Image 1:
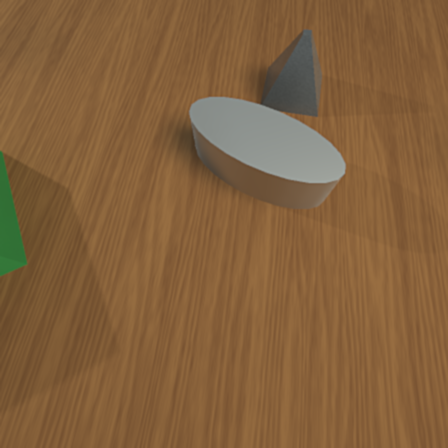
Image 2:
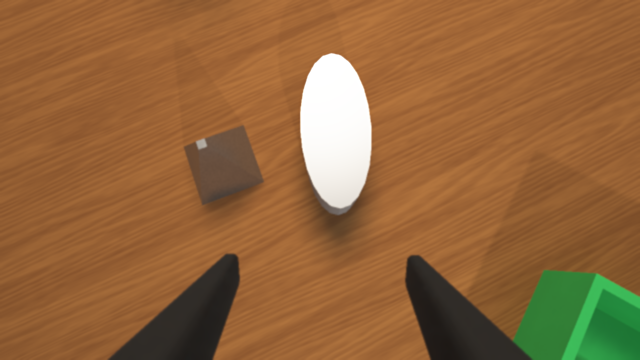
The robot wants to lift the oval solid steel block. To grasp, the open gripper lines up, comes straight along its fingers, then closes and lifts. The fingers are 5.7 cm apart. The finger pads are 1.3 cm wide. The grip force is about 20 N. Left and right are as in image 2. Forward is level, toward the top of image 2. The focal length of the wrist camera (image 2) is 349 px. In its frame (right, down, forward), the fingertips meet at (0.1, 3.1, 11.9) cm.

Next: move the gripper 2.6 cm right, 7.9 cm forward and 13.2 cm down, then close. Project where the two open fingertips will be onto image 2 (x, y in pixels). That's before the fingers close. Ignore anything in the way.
(318, 155) and (393, 155)

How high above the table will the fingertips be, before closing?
1.9 cm

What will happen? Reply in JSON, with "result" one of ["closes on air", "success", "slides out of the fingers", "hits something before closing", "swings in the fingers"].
{"result": "hits something before closing"}

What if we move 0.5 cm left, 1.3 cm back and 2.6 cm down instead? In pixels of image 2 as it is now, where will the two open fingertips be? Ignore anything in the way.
(240, 298) and (379, 300)

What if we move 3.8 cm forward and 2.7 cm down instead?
(257, 177) and (387, 177)

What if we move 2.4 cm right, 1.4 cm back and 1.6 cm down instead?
(309, 304) and (460, 306)

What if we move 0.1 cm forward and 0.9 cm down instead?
(245, 264) and (400, 265)

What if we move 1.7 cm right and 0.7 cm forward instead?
(288, 246) and (453, 248)

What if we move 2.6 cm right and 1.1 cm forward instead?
(314, 235) and (478, 236)

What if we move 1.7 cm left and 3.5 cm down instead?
(218, 265) and (347, 266)

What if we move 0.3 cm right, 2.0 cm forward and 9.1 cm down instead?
(279, 228) and (373, 229)
